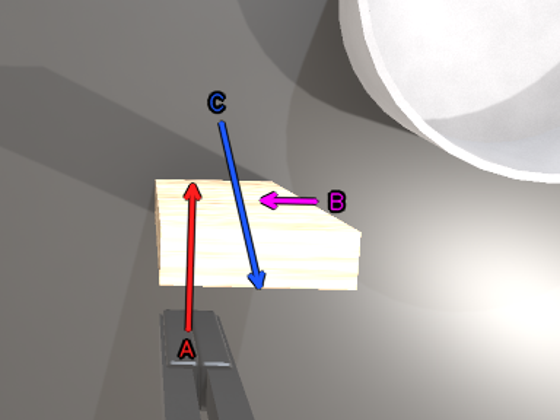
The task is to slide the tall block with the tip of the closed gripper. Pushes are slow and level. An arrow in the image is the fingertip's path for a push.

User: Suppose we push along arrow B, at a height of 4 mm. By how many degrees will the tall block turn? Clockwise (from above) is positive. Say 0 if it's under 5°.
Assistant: 0
